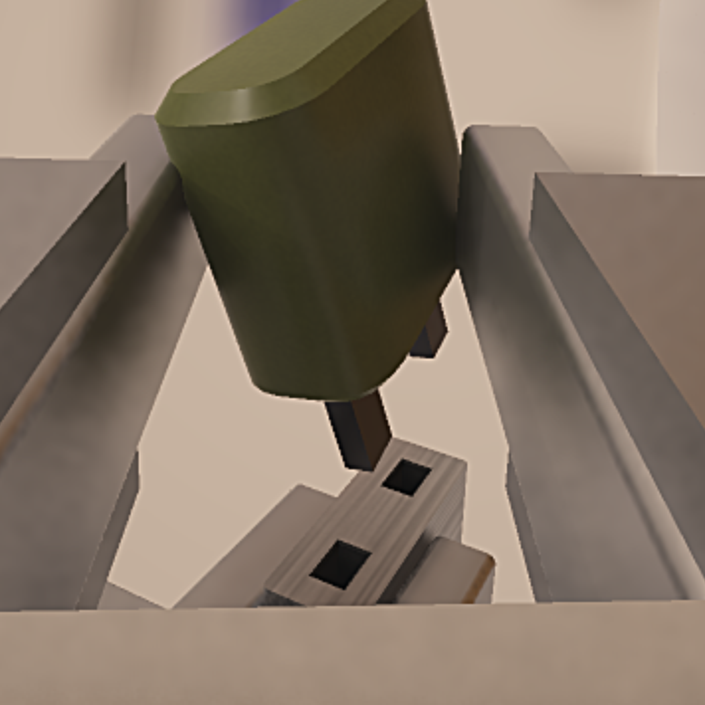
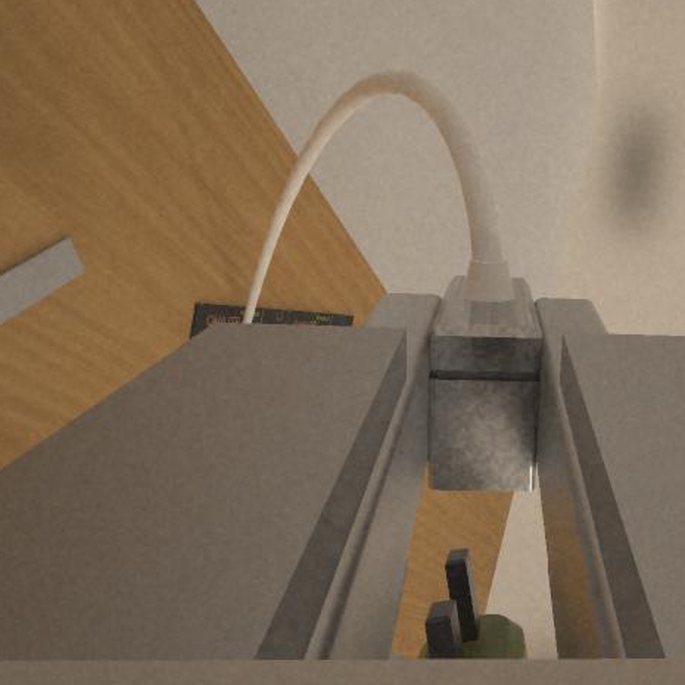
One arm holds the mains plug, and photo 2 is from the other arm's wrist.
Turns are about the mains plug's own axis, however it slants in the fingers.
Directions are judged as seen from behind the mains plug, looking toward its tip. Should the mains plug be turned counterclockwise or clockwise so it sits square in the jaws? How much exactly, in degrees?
26° counterclockwise
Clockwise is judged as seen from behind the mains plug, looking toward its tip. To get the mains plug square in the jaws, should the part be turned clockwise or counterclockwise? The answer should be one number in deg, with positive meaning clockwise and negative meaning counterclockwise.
-26
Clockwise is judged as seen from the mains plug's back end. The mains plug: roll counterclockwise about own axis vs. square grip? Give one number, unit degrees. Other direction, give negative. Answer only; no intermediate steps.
-26
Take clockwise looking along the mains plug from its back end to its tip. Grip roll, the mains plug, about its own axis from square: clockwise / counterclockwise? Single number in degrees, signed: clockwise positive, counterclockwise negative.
26
